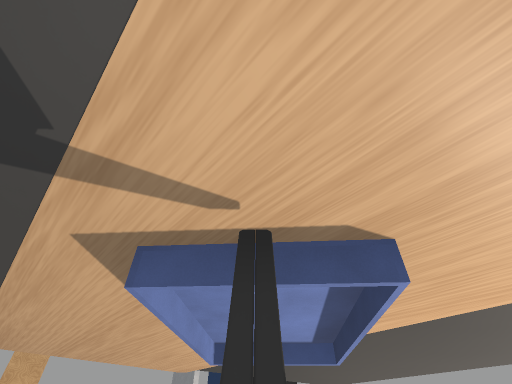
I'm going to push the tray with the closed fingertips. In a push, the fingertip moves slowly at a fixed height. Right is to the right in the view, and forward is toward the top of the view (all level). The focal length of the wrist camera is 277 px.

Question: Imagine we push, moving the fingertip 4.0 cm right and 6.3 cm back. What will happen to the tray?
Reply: It slides, and turns clockwise by about 15° (seen from above).
